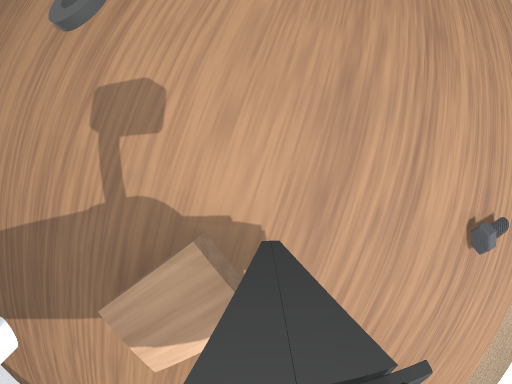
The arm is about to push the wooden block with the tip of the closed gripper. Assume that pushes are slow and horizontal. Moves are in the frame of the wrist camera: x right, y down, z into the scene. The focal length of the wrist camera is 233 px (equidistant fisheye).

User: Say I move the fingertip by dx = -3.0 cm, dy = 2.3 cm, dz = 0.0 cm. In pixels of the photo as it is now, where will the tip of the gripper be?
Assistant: [216, 281]

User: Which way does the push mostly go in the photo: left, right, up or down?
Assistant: left

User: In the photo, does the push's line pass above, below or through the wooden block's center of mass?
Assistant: Through it

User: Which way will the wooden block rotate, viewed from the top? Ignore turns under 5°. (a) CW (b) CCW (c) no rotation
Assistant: c

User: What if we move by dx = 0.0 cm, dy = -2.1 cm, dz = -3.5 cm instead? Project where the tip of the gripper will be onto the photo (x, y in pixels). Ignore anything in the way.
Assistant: [276, 211]

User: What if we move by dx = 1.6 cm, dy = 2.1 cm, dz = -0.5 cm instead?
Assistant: [298, 281]
